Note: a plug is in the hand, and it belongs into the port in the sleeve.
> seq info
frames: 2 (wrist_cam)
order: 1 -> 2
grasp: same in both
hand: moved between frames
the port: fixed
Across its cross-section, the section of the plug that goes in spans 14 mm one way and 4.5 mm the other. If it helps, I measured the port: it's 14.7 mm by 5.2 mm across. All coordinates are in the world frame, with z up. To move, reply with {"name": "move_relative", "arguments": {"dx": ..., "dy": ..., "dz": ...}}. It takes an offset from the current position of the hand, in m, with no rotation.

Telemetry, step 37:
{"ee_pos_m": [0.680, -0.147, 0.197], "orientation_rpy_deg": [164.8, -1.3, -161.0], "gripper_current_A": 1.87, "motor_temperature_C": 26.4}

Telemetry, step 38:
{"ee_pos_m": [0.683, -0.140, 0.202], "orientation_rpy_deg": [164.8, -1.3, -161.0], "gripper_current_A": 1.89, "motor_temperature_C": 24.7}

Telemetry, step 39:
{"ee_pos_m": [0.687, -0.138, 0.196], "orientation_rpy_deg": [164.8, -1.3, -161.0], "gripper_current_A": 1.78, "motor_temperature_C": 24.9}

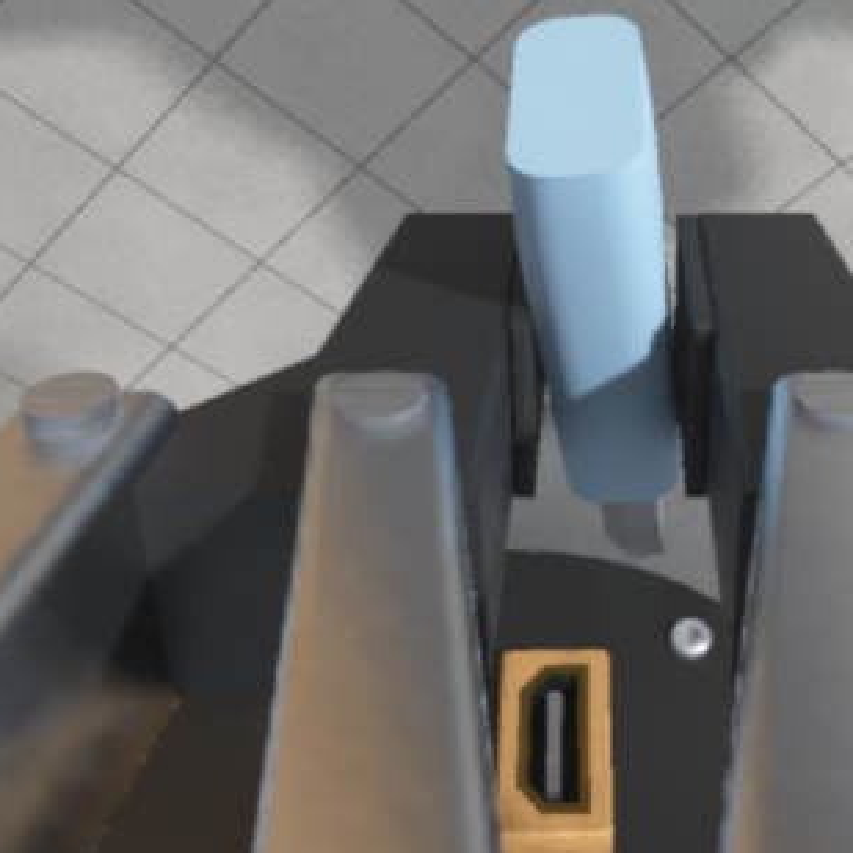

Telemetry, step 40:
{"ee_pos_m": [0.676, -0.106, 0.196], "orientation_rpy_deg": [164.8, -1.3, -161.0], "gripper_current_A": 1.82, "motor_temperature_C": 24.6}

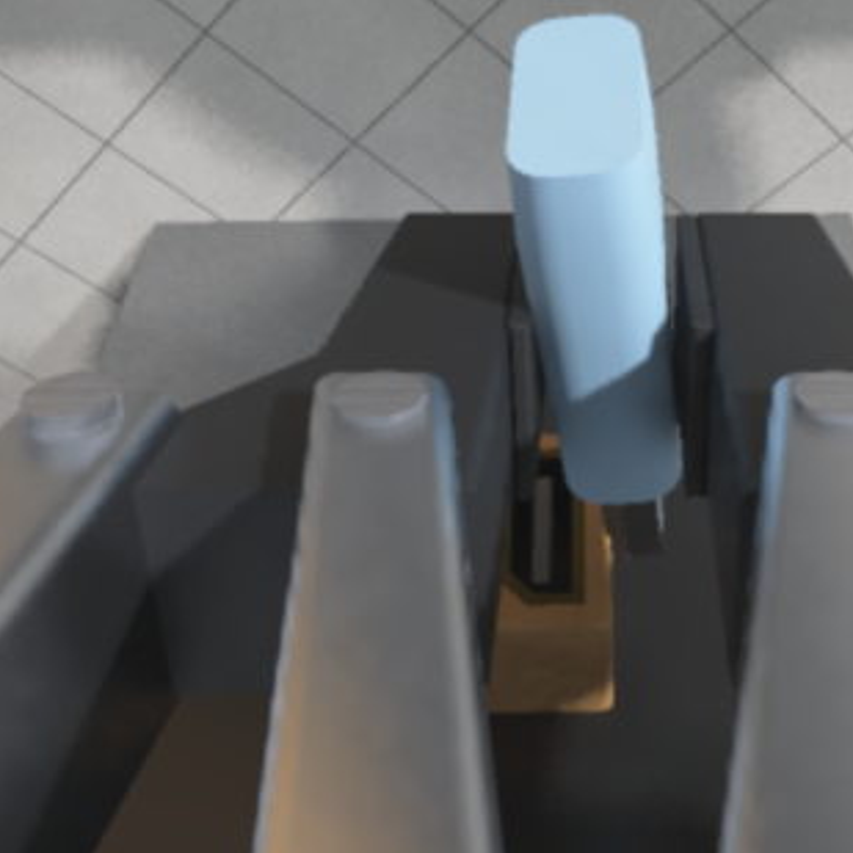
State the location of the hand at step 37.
[0.680, -0.147, 0.197]
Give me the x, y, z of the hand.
[0.676, -0.106, 0.196]
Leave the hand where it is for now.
{"name": "move_relative", "arguments": {"dx": 0.000, "dy": 0.000, "dz": 0.000}}
